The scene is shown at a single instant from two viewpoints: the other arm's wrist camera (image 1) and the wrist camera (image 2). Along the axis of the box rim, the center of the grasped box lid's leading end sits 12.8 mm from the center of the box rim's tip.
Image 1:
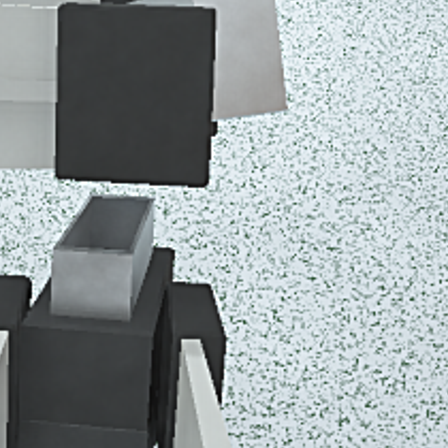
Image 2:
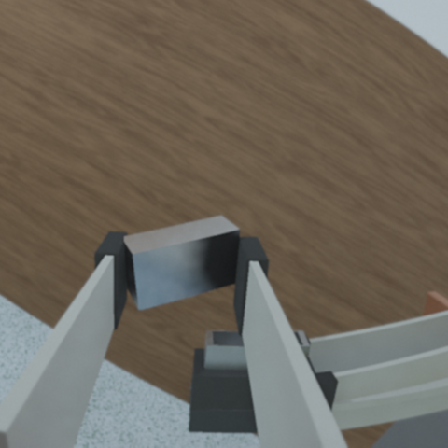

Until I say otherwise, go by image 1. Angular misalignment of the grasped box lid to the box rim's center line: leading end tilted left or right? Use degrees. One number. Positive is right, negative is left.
9

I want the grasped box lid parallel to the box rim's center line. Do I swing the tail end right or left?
right

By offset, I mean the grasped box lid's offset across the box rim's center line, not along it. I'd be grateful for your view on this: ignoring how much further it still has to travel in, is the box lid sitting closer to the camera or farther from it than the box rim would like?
farther

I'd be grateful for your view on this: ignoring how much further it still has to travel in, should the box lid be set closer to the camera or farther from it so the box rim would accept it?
closer

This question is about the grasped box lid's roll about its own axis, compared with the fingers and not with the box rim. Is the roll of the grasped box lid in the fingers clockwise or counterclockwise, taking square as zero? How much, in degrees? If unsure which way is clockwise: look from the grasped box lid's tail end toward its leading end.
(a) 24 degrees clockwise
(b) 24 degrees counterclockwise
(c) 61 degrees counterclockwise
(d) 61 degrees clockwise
b

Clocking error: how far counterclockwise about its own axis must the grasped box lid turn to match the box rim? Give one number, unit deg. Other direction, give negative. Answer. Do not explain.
-23

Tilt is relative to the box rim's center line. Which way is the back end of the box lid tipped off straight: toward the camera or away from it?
The back end is tipped away from the camera.

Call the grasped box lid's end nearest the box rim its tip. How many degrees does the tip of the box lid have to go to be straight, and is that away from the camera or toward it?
6°, away from the camera
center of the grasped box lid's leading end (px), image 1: (205, 115)
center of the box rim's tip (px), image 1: (109, 220)
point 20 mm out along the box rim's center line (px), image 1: (113, 88)
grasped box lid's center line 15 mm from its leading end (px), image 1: (195, 28)
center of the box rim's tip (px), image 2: (257, 338)
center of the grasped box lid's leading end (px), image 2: (183, 287)
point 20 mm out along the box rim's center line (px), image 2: (263, 284)
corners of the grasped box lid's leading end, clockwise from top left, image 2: (127, 290), (222, 266), (239, 283), (138, 310)
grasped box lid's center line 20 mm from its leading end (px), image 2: (180, 237)
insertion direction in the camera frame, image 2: [-0.02, 0.99, 0.14]
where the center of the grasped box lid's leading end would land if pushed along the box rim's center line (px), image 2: (181, 319)
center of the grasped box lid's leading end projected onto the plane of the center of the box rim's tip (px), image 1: (201, 188)

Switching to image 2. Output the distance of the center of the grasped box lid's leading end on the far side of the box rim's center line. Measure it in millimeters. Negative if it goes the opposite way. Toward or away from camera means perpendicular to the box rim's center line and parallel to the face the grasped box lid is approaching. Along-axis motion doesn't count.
10

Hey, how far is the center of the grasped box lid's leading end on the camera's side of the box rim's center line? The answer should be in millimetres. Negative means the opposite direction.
-10

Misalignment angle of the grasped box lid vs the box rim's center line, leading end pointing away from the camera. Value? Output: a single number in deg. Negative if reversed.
10
